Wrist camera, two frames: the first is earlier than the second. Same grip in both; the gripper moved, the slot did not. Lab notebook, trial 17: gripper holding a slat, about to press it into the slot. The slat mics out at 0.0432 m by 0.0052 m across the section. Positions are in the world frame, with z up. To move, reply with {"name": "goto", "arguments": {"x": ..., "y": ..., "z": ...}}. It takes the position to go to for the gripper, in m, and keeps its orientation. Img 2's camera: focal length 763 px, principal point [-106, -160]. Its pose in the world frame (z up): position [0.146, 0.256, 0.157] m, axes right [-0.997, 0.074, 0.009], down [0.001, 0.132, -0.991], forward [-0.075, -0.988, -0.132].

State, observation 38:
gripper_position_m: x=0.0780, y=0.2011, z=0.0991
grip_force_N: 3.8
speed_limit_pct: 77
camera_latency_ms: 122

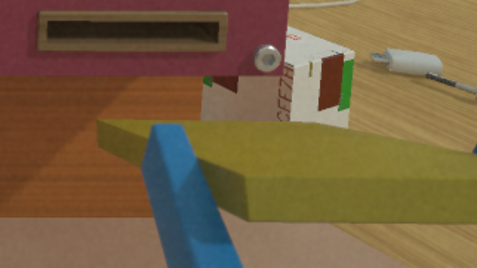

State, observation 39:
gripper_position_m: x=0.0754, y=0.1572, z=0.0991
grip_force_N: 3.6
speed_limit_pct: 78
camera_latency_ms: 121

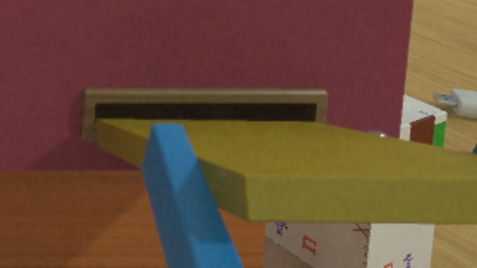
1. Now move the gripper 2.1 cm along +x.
{"name": "goto", "arguments": {"x": 0.0964, "y": 0.1572, "z": 0.0991}}
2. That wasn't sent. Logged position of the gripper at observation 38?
x=0.0780, y=0.2011, z=0.0991
